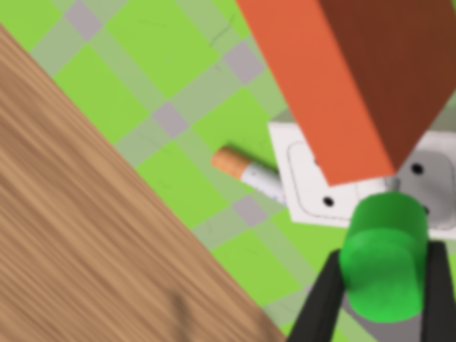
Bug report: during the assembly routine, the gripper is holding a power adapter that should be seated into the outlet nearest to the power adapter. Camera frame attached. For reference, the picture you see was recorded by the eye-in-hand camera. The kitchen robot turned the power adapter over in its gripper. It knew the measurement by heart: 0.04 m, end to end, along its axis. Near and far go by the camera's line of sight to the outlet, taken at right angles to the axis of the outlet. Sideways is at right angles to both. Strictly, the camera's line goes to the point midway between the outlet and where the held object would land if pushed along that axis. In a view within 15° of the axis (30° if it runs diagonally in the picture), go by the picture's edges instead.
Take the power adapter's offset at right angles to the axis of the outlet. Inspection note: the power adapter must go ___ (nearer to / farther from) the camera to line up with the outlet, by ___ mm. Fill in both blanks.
Nearer to, 2.9 mm

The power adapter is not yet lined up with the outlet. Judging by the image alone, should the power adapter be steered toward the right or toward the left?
Toward the right

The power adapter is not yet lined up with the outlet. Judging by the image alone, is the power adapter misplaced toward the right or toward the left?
Toward the left

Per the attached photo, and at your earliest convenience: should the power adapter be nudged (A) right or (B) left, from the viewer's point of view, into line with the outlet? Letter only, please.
A

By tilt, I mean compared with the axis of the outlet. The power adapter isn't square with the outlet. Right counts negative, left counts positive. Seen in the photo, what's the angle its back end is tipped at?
-14°

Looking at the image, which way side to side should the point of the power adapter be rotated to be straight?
Right

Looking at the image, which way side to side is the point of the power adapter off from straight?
Left

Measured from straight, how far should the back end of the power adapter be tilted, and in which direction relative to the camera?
9°, away from the camera
